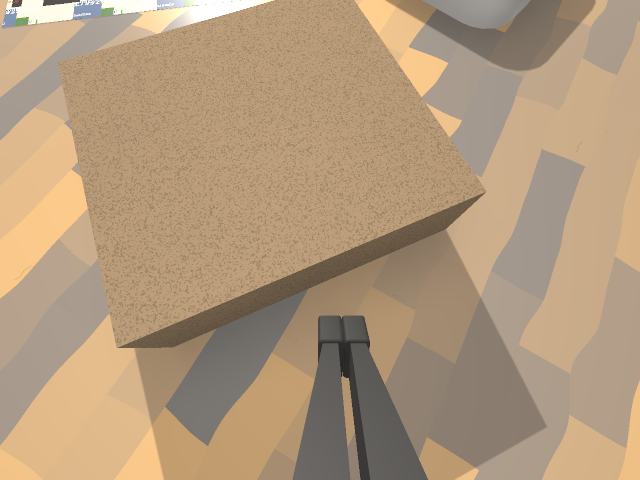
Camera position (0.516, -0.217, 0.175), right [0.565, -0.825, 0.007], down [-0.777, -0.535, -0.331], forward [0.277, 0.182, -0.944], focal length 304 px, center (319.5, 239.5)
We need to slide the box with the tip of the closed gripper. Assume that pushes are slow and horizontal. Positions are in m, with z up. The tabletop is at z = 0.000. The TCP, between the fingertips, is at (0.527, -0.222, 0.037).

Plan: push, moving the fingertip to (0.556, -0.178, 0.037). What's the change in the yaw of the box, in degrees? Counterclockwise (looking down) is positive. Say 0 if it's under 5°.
0

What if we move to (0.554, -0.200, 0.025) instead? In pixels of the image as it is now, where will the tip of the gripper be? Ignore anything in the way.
(332, 262)
